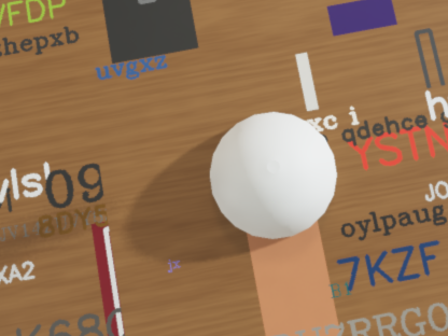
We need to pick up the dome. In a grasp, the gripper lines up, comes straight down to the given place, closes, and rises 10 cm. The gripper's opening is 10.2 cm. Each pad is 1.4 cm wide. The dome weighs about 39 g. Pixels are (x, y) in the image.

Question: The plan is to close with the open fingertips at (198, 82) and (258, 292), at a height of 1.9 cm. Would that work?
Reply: No.
